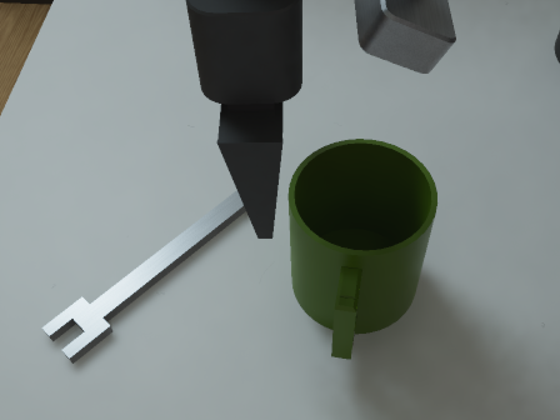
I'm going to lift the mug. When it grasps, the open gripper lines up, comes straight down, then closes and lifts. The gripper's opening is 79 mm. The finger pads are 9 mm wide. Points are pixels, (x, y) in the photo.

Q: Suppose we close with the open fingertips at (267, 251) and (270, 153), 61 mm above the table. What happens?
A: The fingers miss it, and close on air.
